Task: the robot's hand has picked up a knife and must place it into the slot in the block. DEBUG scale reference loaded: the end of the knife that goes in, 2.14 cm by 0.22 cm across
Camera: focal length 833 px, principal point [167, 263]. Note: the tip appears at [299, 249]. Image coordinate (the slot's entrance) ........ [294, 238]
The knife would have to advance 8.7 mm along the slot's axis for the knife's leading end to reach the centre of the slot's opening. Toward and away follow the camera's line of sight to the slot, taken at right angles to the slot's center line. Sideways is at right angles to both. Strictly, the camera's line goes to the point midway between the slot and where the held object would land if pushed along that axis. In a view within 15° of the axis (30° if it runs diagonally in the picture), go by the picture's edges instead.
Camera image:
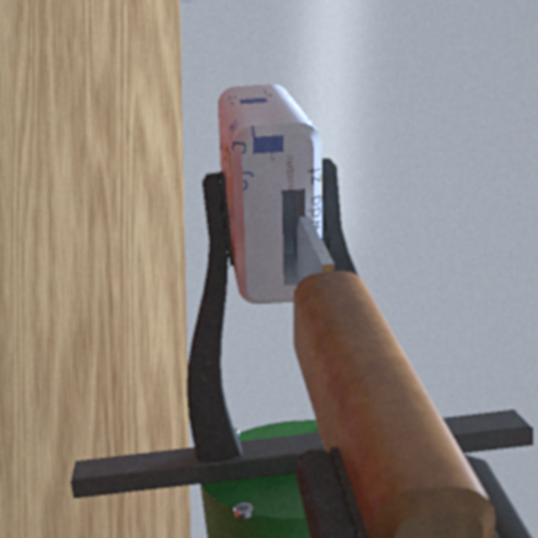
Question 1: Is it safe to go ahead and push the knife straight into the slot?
Yes. It's lined up and straight, so push it straight in.

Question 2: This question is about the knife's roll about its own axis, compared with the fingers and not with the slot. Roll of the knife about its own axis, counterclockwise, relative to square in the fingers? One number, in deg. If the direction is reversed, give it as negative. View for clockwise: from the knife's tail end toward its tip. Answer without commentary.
7
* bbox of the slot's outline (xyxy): [281, 188, 306, 286]
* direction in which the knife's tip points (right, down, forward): [0.00, -0.36, 0.93]
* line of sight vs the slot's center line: 21 degrees
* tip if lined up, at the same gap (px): [299, 250]
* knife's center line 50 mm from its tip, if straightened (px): [342, 346]
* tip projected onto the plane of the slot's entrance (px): [294, 237]
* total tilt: 0 degrees
